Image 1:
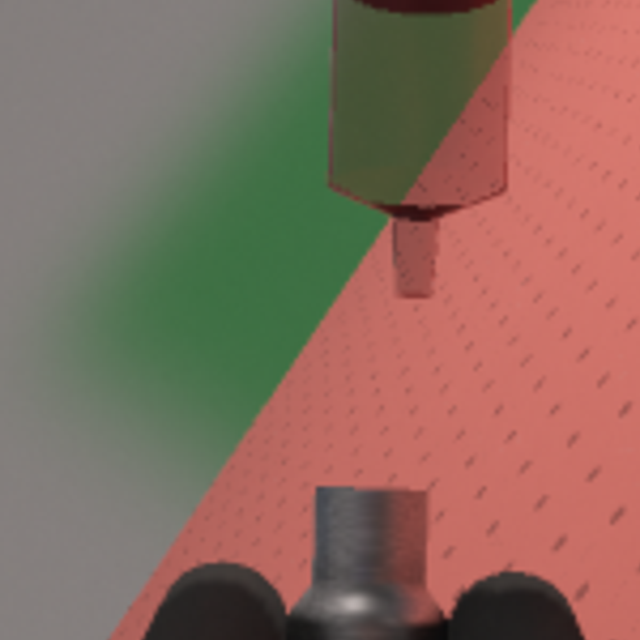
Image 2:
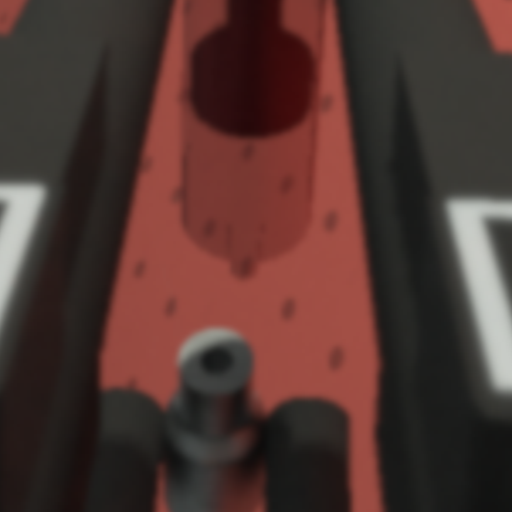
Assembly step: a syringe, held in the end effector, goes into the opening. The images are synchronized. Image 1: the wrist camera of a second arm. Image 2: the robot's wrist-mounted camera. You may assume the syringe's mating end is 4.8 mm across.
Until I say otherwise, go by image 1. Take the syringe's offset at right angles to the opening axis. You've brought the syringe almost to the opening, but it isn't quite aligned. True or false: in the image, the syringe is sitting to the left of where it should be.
False
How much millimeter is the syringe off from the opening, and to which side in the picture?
4 mm to the right
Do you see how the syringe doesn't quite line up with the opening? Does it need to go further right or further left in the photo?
It needs to go further left.
